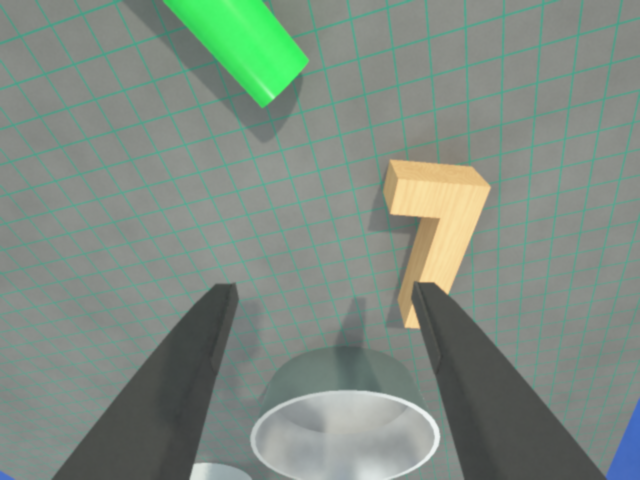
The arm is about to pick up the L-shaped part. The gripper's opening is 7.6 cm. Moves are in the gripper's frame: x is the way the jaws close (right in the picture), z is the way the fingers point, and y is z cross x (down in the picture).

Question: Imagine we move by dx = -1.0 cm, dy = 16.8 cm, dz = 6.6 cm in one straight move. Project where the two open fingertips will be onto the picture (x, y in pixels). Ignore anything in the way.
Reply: (270, 383) and (357, 382)

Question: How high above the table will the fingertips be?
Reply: -0.3 cm

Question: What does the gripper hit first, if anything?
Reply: The pan
